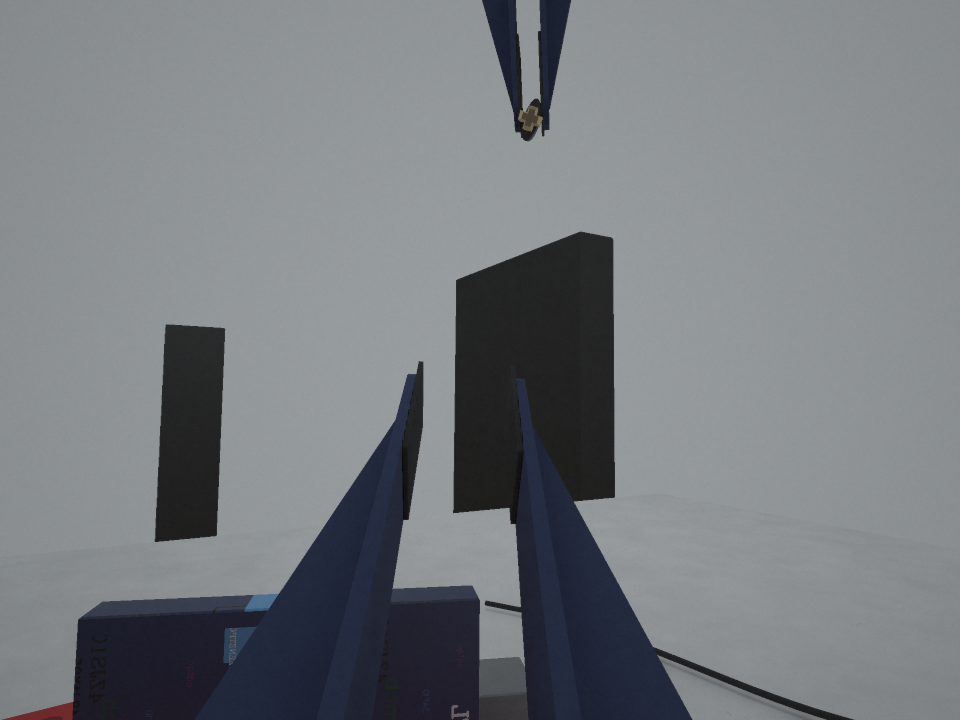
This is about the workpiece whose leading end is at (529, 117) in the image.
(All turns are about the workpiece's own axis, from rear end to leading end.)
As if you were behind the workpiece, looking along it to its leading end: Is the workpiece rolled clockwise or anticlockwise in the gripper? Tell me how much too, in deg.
Anticlockwise, 21 degrees

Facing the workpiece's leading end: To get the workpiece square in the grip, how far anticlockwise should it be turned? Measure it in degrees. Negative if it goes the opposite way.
21

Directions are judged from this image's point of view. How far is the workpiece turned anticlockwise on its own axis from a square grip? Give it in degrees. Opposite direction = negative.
-21
